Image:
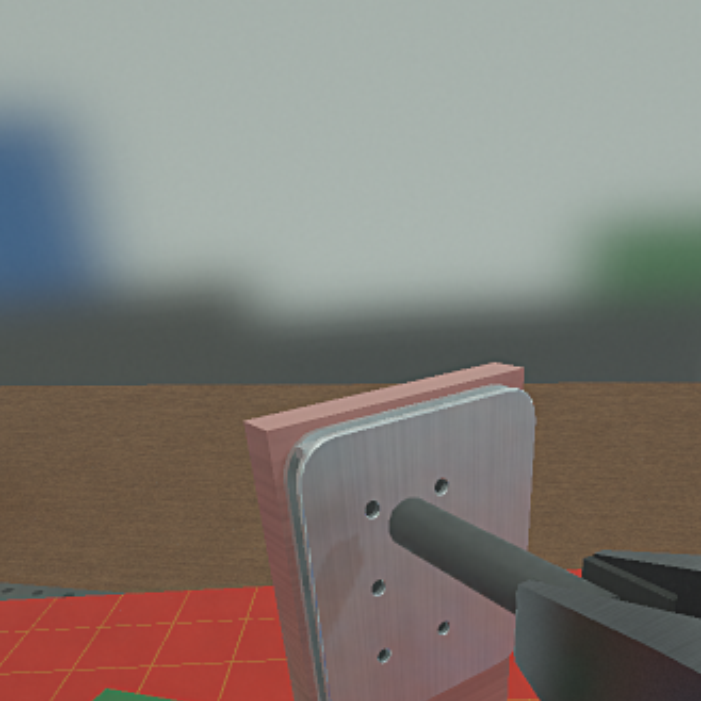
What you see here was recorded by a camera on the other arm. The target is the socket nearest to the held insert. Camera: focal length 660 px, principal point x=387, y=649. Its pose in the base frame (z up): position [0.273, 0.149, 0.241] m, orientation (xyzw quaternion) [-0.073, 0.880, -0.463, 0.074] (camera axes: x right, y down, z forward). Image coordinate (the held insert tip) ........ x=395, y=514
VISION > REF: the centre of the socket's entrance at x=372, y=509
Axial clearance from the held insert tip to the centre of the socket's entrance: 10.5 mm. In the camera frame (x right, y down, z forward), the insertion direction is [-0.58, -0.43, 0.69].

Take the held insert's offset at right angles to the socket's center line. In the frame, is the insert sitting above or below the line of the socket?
Above
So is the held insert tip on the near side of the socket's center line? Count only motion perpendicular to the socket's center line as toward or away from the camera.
yes
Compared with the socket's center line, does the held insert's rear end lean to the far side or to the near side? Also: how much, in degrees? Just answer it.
near side, 2.3 degrees
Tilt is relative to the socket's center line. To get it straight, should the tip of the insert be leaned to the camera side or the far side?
Lean it 2.3° to the camera side.
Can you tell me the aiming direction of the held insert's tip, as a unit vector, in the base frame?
[0.70, -0.72, 0.00]
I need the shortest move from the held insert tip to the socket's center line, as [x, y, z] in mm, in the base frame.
[0.0, 0.0, -1.9]
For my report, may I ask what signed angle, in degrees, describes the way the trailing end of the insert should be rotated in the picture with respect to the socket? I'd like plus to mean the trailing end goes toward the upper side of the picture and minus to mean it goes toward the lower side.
+1.9°
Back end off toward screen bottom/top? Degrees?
Toward screen bottom, 1.9°
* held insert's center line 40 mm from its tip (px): x=501, y=572
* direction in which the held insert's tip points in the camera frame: [-0.54, -0.45, 0.71]
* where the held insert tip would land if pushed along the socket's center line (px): x=371, y=502
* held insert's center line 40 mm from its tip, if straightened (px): x=509, y=568
